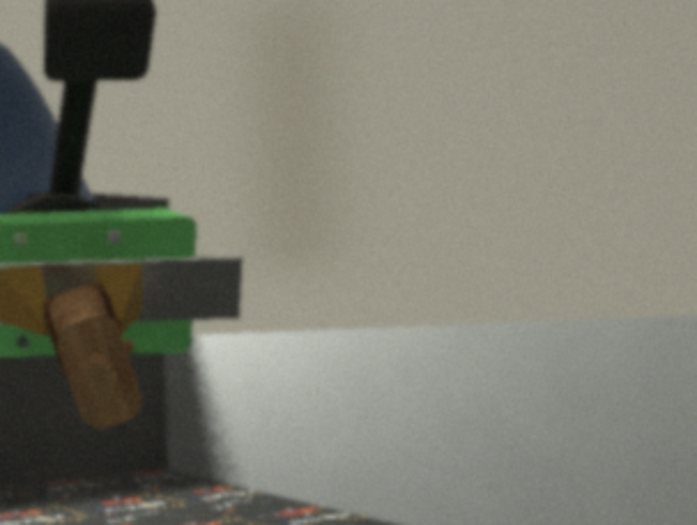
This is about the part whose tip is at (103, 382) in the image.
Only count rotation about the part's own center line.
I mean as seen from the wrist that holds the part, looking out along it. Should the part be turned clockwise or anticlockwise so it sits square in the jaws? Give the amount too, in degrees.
anticlockwise, 17°
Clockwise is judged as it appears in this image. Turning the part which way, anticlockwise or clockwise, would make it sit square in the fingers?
clockwise
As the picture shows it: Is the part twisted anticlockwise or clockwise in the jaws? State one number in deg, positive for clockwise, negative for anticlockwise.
-17
